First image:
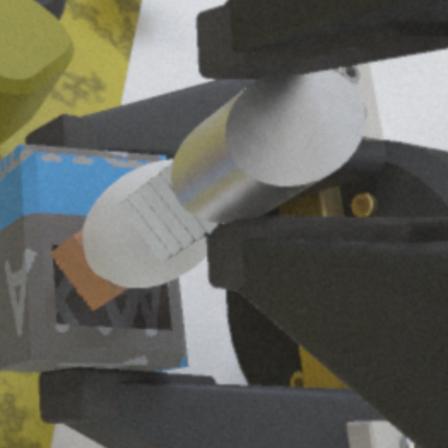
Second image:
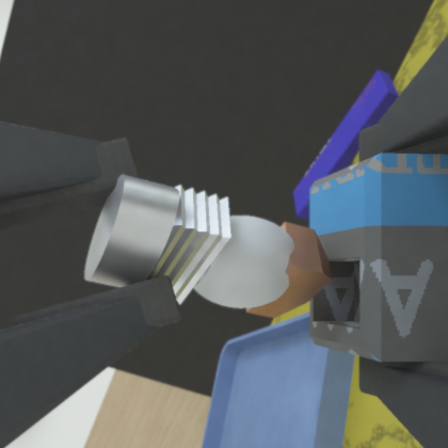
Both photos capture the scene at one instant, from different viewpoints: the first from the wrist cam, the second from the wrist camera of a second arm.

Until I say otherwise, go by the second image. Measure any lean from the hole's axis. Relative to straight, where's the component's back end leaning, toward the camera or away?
It's leaning toward the camera.
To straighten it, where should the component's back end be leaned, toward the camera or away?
It should be leaned away from the camera.
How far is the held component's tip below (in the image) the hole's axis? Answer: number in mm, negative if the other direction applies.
-2
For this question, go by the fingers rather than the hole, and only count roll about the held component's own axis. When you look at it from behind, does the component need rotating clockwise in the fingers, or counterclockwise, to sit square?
clockwise
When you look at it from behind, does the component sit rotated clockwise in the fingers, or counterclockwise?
counterclockwise
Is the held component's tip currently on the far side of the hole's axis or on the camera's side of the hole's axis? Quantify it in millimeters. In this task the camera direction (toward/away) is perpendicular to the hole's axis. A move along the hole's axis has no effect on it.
far side, 5 mm
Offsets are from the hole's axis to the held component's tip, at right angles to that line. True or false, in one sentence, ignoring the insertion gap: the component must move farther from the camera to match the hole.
False, it must not move farther from the camera.
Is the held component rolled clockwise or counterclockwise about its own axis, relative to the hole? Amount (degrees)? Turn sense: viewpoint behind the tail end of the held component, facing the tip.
counterclockwise, 34°
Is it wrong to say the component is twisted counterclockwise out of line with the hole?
No
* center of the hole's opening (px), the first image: (111, 287)
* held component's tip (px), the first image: (87, 270)
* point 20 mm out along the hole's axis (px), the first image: (175, 262)
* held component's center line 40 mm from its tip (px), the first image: (254, 152)
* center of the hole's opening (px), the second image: (334, 292)
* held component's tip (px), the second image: (317, 280)
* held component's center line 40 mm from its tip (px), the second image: (140, 239)
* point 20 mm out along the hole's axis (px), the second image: (239, 292)
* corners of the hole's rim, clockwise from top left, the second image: (313, 261), (359, 256), (359, 329), (313, 321)
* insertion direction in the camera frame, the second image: [1.00, 0.00, 0.09]
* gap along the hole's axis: 1 mm
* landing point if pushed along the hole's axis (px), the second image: (323, 280)
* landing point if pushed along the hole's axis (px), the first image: (84, 272)
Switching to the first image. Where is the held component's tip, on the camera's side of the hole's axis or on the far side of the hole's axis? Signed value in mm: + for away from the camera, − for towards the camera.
-4
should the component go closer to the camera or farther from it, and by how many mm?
farther from the camera, 4 mm
